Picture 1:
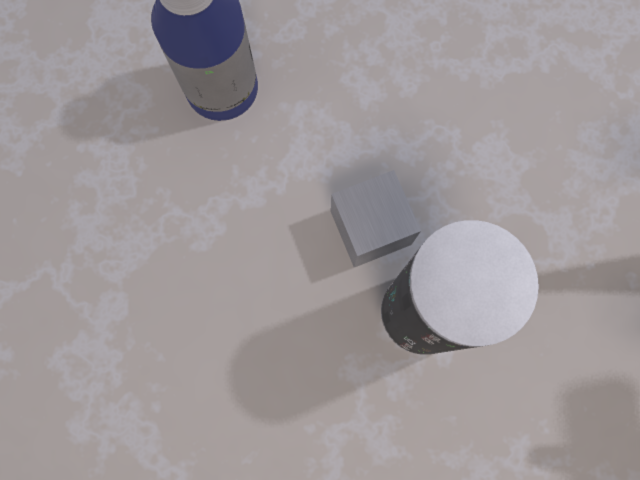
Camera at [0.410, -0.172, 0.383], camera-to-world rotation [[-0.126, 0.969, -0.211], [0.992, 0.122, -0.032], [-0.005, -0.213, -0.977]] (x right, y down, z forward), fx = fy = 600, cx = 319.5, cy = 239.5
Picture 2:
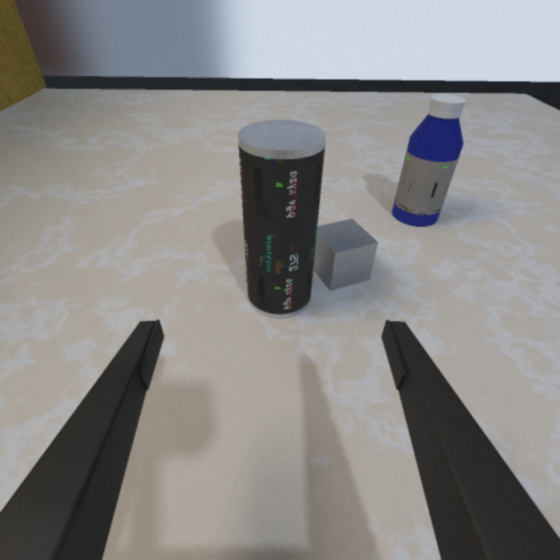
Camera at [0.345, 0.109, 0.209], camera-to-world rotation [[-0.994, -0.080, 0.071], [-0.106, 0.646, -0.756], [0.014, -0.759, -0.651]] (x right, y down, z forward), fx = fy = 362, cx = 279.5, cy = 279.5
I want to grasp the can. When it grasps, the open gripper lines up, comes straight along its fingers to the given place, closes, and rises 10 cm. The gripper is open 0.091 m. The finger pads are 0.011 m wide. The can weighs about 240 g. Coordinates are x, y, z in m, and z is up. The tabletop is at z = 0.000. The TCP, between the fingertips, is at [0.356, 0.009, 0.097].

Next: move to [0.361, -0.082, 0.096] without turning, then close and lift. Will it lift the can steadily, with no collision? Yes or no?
No
